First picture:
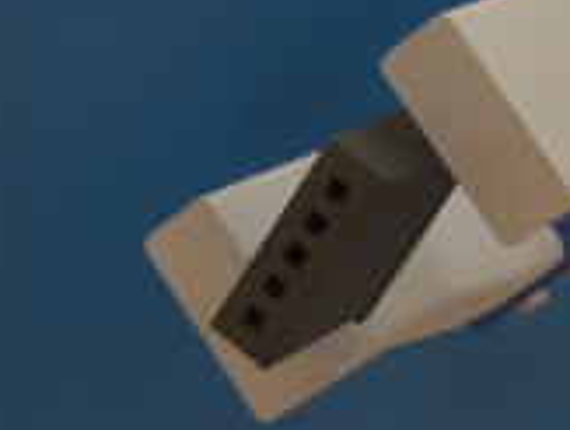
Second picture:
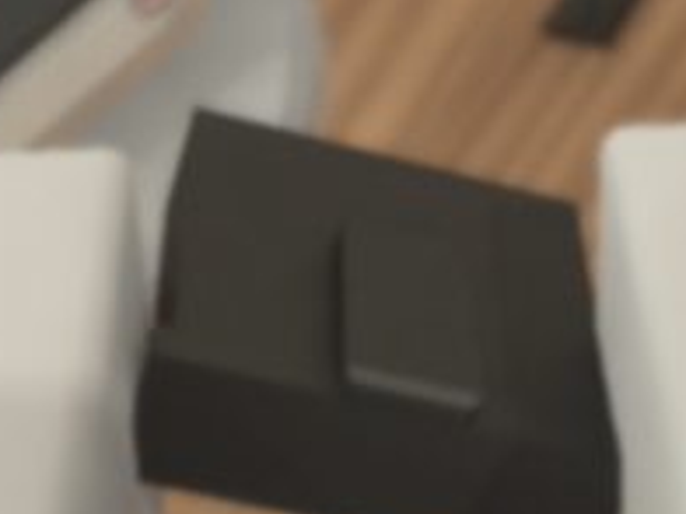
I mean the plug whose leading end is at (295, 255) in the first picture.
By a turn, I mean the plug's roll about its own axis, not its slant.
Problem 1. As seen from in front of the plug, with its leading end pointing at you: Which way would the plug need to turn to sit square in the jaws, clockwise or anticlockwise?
Clockwise
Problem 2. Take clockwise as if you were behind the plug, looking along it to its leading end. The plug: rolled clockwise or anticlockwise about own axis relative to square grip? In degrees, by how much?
Clockwise, 19 degrees
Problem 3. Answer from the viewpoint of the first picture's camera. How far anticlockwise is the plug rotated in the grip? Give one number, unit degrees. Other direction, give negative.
19
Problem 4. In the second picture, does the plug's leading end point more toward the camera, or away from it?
Away
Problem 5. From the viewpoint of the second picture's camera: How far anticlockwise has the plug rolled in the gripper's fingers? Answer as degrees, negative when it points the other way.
-19
